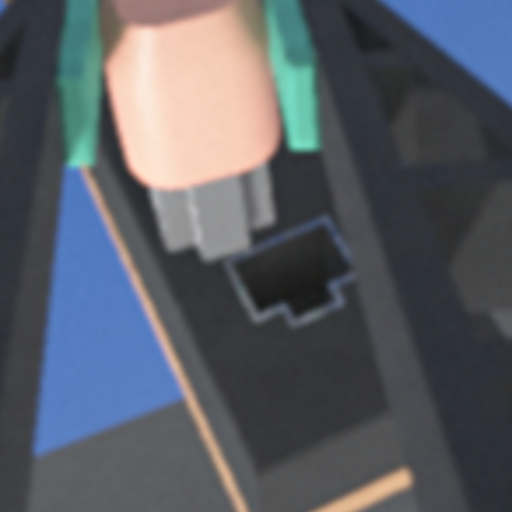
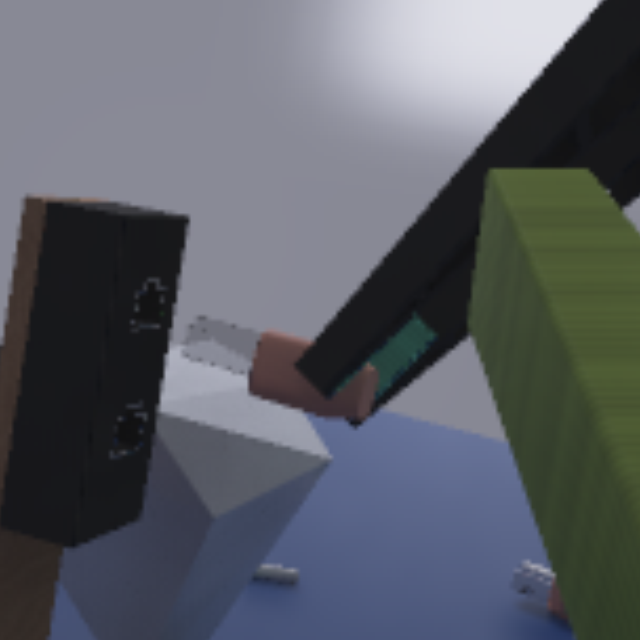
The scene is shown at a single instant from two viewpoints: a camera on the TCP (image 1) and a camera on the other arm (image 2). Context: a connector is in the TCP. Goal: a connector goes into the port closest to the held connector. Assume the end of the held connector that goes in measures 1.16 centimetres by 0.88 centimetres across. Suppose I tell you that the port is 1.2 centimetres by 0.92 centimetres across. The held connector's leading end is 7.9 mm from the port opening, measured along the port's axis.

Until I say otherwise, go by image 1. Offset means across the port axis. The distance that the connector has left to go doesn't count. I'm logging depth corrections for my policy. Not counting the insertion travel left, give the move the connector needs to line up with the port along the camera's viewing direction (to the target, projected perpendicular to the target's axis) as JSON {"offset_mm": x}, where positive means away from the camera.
{"offset_mm": -2}
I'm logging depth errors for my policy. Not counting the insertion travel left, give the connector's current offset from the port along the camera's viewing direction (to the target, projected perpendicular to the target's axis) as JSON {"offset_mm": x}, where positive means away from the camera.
{"offset_mm": 2}
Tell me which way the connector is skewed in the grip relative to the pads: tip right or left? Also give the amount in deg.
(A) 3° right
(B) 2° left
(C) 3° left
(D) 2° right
A
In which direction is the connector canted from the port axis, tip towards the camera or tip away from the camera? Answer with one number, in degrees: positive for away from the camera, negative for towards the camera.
-3
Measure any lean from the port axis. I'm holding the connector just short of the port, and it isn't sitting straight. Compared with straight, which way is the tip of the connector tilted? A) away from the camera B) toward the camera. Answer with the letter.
B
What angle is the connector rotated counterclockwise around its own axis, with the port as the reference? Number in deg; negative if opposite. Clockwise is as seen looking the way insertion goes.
-10
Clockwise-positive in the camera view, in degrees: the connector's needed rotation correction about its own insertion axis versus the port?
-10°
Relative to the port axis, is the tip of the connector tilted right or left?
right
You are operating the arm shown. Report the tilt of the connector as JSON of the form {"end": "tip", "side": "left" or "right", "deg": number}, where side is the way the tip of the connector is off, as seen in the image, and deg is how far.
{"end": "tip", "side": "right", "deg": 3}
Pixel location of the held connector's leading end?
[213, 212]
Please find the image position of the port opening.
[292, 267]
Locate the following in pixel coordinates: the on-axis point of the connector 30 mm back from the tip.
[182, 29]
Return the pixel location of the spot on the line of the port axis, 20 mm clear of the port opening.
[292, 167]
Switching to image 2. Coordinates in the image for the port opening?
[148, 308]
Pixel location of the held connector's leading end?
[193, 342]
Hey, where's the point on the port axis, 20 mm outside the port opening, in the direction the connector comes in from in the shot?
[241, 329]
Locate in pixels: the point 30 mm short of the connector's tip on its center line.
[335, 384]
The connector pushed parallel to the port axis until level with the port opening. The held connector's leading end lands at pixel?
[158, 334]
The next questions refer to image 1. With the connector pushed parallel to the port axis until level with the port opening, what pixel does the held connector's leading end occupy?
[215, 250]
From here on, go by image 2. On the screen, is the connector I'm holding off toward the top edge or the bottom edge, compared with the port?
bottom
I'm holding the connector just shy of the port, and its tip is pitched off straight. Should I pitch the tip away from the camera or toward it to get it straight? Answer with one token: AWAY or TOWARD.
AWAY
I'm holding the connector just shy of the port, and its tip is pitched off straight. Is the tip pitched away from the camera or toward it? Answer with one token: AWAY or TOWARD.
TOWARD
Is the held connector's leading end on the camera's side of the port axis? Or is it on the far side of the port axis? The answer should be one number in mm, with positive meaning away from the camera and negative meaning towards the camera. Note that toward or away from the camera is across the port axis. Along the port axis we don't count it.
+7
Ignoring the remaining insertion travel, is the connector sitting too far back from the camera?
Yes.
